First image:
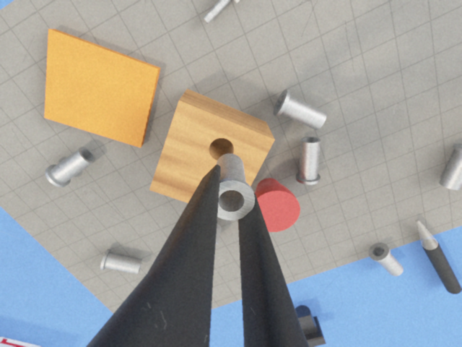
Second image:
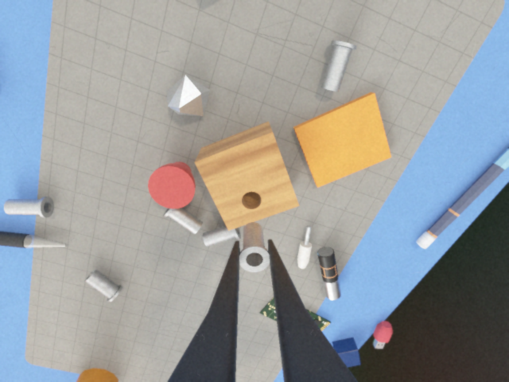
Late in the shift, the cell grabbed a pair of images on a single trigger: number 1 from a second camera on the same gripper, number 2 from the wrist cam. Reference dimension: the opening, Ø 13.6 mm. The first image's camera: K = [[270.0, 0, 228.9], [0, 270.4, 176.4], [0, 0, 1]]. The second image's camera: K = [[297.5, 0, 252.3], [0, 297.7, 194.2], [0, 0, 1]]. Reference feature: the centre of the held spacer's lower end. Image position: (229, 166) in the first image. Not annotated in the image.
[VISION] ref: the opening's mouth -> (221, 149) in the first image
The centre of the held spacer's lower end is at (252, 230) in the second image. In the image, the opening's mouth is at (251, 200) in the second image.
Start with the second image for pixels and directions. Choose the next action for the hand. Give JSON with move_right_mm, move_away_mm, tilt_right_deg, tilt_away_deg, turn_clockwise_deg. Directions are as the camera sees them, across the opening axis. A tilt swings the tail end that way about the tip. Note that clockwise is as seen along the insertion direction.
{"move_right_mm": 0.1, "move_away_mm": -5.7, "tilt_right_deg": 0, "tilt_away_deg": 0, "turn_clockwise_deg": 0}
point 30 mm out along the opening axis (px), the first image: (221, 175)
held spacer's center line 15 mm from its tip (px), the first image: (230, 182)
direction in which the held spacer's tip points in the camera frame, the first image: [-0.02, -0.46, 0.89]
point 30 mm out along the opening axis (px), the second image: (252, 222)
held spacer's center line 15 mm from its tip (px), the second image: (253, 245)
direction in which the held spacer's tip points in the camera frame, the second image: [-0.03, -0.42, 0.90]
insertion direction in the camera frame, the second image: [-0.03, -0.42, 0.90]
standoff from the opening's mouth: 29.6 mm
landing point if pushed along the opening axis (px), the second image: (251, 207)
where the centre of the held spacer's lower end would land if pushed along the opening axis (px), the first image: (228, 142)
